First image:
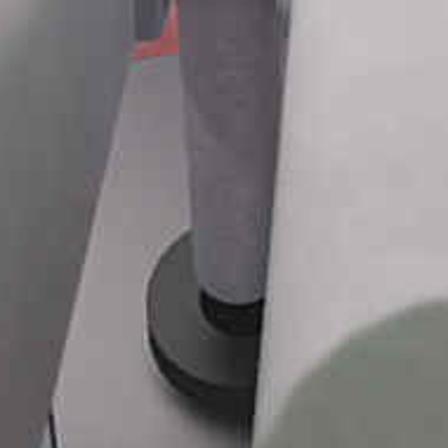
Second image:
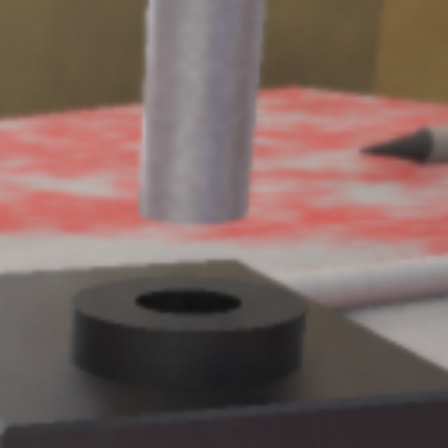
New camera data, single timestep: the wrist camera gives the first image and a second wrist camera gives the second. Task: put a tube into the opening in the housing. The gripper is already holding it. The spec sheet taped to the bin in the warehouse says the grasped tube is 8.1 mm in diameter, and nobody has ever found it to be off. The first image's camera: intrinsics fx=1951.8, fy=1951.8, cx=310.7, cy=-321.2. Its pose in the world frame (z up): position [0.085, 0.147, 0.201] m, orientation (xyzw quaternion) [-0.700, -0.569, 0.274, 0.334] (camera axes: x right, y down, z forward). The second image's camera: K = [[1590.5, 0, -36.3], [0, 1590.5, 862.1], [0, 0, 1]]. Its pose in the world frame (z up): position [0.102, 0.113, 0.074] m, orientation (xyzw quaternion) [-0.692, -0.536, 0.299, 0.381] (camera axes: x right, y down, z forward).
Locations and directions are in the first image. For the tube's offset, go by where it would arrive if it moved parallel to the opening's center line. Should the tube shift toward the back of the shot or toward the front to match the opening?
Toward the back
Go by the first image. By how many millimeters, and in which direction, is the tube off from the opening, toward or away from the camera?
0.9 mm toward the camera
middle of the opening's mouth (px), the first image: (245, 296)
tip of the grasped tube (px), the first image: (239, 263)
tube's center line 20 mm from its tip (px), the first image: (233, 120)
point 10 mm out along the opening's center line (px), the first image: (242, 231)
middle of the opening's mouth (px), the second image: (188, 301)
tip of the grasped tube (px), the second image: (192, 213)
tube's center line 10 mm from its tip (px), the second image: (202, 64)
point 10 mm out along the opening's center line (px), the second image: (197, 162)
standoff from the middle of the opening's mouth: 6.6 mm
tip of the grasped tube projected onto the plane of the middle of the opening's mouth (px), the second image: (186, 304)
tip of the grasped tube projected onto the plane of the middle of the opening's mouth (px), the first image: (241, 306)
